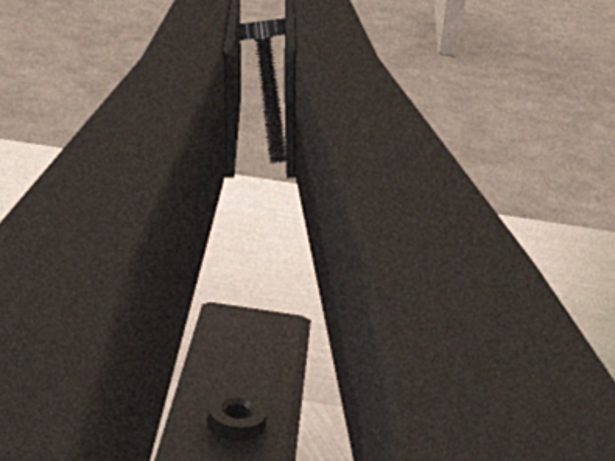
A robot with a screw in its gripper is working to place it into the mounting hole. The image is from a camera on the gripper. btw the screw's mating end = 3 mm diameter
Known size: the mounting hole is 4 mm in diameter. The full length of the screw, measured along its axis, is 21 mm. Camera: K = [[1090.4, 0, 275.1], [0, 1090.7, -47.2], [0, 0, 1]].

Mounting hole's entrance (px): (238, 408)
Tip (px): (278, 162)
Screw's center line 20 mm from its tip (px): (261, 27)
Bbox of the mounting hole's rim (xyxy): [225, 400, 250, 416]
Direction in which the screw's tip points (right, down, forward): [0.13, 0.99, -0.05]
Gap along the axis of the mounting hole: 43.0 mm
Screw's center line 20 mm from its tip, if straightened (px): (294, 32)
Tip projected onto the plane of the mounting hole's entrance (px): (248, 420)
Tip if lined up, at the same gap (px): (267, 153)
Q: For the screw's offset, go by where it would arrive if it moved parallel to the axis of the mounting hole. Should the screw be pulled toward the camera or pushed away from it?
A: pushed
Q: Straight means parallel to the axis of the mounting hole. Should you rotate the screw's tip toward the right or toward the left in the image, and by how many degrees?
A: Toward the left, 14°
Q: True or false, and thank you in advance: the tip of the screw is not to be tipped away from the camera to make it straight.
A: False
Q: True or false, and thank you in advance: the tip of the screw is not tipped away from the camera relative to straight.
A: True
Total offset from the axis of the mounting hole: 3.3 mm
